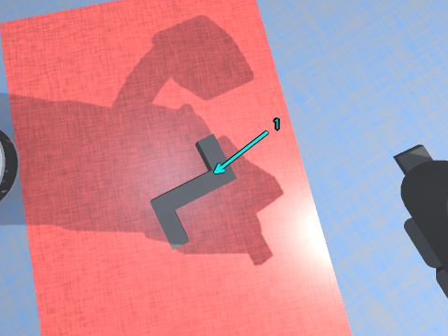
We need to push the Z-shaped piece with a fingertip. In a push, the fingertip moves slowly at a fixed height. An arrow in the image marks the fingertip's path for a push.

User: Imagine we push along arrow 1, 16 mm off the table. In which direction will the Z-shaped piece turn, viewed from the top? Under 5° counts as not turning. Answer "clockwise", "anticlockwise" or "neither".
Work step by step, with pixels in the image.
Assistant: The push goes from (266, 132) to (215, 172).
In the image, it goes mostly left.
The center of mass is at (192, 189).
The push's line passes through the center of mass.
Pushing left, through the center of mass, slides it with almost no turn.
Answer: neither
